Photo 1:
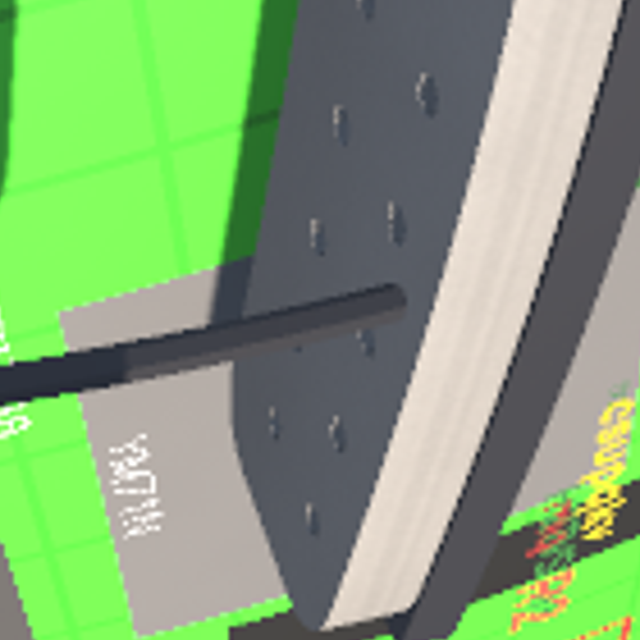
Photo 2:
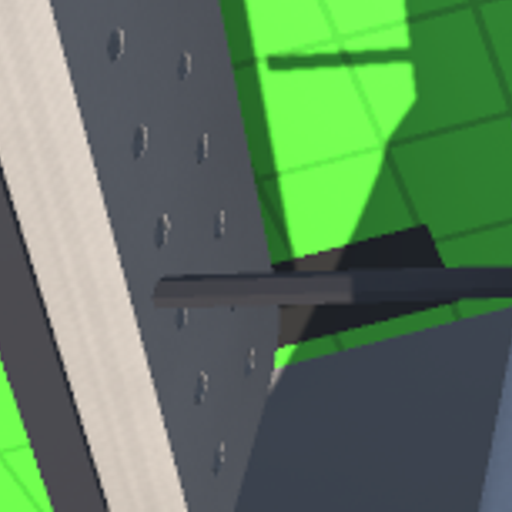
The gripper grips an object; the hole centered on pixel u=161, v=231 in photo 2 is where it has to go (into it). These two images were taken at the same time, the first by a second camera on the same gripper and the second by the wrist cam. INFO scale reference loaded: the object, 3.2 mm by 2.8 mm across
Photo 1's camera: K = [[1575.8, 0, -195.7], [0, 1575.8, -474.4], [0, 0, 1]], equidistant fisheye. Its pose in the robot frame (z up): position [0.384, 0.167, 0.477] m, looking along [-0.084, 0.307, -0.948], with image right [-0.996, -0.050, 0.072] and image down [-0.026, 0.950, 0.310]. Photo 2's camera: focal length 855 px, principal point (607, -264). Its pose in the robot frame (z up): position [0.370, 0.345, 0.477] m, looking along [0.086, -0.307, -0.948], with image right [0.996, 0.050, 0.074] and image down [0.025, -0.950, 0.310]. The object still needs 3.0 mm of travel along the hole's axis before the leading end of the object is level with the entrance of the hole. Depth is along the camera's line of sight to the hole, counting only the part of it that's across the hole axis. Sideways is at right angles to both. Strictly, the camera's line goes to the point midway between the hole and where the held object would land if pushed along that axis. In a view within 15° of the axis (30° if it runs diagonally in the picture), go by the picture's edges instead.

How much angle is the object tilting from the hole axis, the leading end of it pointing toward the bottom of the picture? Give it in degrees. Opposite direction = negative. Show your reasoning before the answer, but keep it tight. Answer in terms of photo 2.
Leading end at (158, 292)
30 mm back along its center line: (420, 284)
If it were straight, that would be at (423, 269)
The difference has a component of 14.2 px toward the bottom of the picture
At about 10.2 px/mm, that's 14.2 / 10.2 = 1.4 mm
Its rear end leans asin(1.4 / 30) = 3° that way, so its leading end points toward the top of the picture
So: -3
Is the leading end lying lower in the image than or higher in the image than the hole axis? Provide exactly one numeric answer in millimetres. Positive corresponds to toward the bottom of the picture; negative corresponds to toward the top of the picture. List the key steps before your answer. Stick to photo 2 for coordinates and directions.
Leading end at (158, 292), hole at (161, 231)
Gap along the axis ≈ 3.0 mm
Pushed straight in, it lands at (131, 294)
Its miss has a component of 62.4 px toward the bottom of the picture
Scale that way ≈ 9.97 px/mm
Offset = 62.4 / 9.97 = 6.3 mm
So: 6.3
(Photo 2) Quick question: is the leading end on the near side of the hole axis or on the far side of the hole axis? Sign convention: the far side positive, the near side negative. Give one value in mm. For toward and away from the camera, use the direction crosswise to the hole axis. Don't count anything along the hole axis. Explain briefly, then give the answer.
Photo 2: leading end at (158, 292), hole at (161, 231)
Photo 1: leading end at (399, 300), hole at (396, 225)
Let g be the gap along the axis, d the offset away from photo 2's camera, and s the offset downward in photo 2
s ≈ 6.3 mm
In photo 2 it looks 0.6 mm out along the axis: 0.92 g + 0.38 d - 0.01 s = 0.6
In photo 1 it looks 5.9 mm across the axis (down is positive): -1.0 d + 0.07 s = 5.9
Solving: g = 3.0 mm, d = -5.5 mm
So: -5.5
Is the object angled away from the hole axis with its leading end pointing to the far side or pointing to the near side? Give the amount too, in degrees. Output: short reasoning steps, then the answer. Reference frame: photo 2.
If it were straight, the object would be seen about 68° from end-on
It's seen about 65° from end-on
Its rear end leans 68 - 65 = 3° to the near side, so its leading end points to the far side
So: 3° to the far side
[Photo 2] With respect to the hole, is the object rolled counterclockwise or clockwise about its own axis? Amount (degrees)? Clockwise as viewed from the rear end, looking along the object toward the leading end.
Hard to tell from this view: somewhere between 18° clockwise and 10° counterclockwise. I'd look again from closer, or from another side.
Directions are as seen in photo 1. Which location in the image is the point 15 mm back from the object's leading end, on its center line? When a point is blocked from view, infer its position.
(218, 344)
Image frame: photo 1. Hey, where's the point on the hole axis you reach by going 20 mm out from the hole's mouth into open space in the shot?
(161, 264)
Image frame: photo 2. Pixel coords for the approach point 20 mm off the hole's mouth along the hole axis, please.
(326, 217)
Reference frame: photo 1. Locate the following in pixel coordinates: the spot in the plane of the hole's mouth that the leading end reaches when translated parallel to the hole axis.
(434, 293)
